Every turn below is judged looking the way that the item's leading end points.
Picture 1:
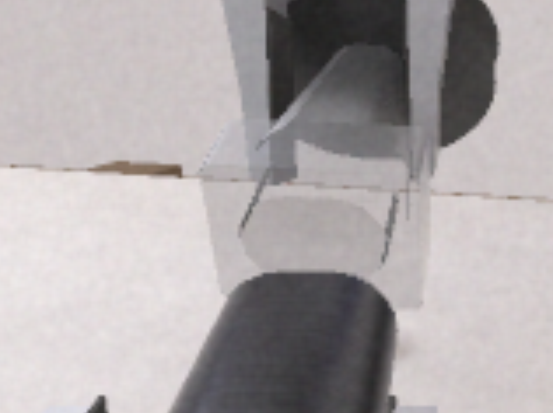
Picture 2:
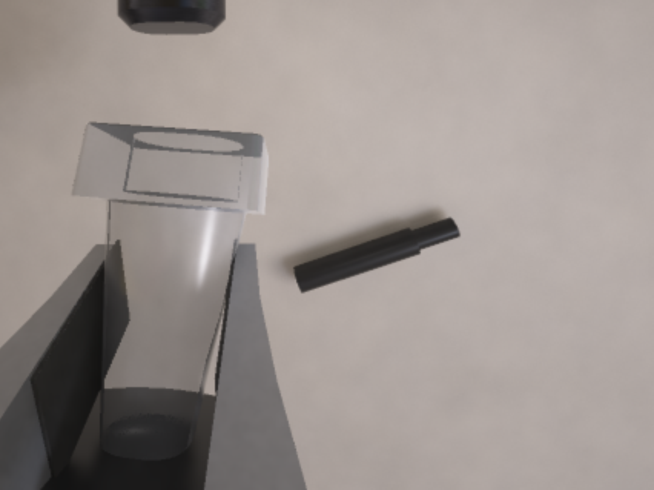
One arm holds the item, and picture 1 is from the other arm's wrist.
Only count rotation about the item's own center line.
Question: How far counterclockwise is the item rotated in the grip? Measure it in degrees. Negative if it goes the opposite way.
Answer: 2
